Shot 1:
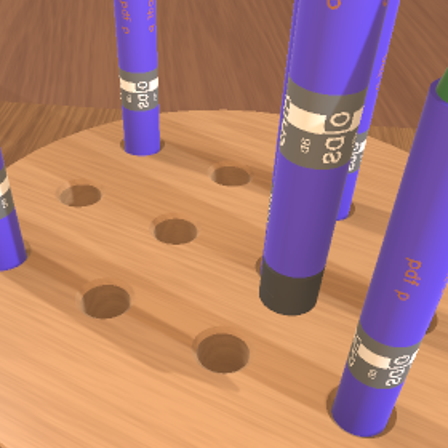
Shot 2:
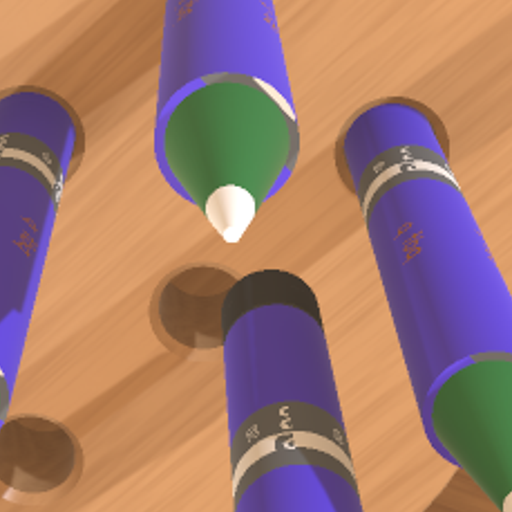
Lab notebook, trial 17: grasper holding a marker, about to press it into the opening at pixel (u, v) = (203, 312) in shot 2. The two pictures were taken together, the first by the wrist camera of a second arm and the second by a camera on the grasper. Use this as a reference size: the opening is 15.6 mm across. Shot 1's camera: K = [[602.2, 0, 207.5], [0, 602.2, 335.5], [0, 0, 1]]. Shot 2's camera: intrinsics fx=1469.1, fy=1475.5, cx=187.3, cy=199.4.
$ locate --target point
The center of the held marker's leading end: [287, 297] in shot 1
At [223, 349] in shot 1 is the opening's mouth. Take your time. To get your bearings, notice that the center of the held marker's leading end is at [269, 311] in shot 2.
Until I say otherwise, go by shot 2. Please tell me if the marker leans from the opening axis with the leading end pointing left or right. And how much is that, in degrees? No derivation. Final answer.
1 degree left
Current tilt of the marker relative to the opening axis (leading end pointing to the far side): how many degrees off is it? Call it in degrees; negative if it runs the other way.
0
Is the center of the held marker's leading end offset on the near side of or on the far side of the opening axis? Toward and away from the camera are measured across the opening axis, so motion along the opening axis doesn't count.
Near side
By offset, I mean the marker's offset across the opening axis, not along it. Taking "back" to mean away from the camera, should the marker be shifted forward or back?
back
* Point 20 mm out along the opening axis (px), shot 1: [227, 299]
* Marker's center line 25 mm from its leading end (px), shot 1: [302, 216]
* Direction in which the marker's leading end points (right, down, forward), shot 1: [-0.04, 0.67, 0.74]
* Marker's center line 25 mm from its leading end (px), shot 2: [280, 390]
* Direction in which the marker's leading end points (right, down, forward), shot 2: [-0.01, -0.35, 0.94]
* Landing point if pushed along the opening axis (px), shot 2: [262, 244]
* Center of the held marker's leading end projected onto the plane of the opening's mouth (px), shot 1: [275, 364]
